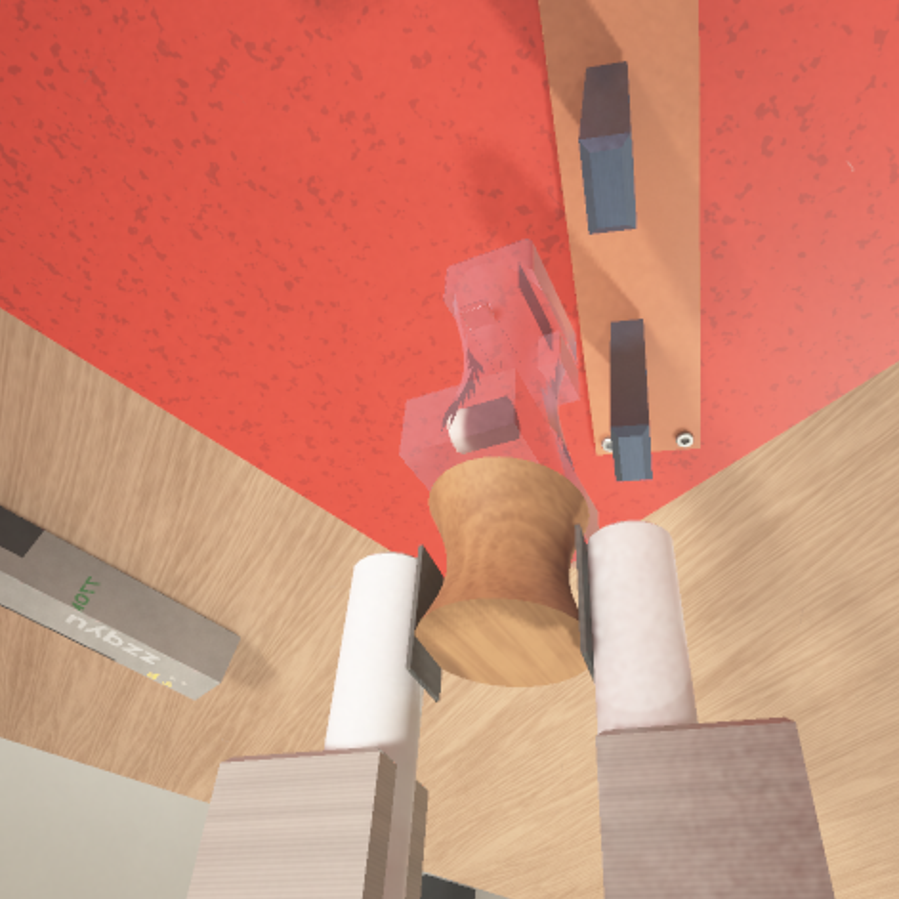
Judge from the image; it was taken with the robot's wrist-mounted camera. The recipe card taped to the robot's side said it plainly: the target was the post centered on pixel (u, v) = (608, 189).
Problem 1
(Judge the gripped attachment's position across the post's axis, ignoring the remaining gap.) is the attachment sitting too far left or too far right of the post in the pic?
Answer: too far left

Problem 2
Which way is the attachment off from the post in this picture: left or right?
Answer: left

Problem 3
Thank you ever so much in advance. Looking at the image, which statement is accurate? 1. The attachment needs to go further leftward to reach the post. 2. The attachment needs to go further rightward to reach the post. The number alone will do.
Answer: 2

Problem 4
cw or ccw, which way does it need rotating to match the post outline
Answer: cw

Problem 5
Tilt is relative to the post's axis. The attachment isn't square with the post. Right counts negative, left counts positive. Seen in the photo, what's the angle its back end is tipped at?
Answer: -6°

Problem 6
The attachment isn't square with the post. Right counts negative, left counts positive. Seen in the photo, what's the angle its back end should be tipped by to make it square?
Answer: 6°

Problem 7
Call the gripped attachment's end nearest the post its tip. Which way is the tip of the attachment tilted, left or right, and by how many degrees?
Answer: Left, 6 degrees

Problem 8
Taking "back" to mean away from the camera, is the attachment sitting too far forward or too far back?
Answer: too far back

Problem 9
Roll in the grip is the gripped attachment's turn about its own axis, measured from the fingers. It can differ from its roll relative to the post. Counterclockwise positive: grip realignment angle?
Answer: -9°

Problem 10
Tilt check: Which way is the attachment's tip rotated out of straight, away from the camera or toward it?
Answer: The tip is rotated 9° toward the camera.
